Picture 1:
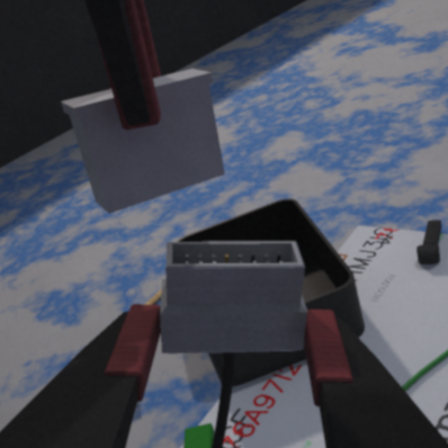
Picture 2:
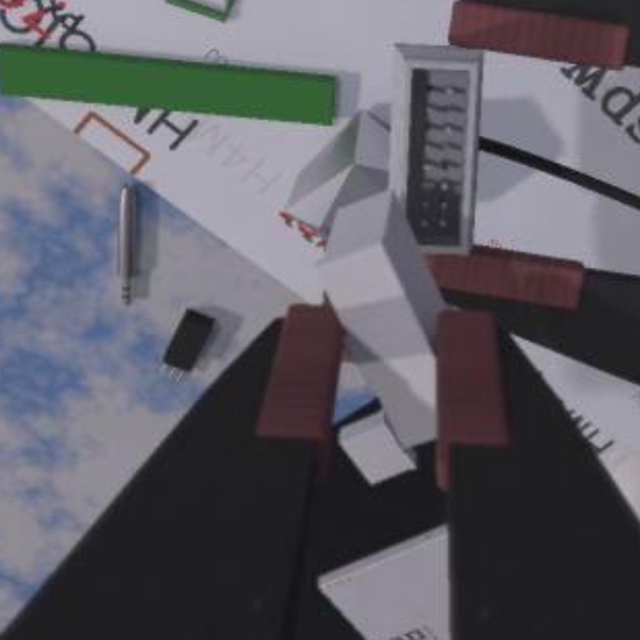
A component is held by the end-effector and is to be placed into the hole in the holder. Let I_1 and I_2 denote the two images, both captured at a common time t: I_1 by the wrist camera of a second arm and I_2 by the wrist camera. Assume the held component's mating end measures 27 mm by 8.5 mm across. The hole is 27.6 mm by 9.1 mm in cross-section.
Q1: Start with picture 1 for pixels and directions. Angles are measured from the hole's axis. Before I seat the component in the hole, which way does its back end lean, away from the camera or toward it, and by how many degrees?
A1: Away from the camera, by 3.0 degrees.

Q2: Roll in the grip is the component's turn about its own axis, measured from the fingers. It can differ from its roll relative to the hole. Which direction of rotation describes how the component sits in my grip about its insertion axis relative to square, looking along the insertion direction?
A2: Counterclockwise

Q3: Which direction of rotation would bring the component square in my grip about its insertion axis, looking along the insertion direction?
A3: Clockwise

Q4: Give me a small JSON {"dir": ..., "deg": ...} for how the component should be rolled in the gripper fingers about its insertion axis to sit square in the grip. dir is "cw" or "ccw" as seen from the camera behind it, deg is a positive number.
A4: {"dir": "cw", "deg": 25.2}

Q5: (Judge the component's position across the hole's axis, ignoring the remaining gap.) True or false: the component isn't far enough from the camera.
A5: False

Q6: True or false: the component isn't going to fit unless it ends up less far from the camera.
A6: True

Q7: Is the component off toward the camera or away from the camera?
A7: away from the camera

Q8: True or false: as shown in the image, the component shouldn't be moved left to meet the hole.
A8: True

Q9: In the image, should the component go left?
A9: No

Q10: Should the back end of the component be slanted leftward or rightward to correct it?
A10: It should be slanted rightward.

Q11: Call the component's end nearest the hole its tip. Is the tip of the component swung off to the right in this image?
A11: Yes.

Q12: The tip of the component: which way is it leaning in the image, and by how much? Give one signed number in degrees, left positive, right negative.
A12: -11.0°

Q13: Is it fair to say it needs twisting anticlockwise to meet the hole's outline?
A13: No

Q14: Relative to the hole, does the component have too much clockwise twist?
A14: No.
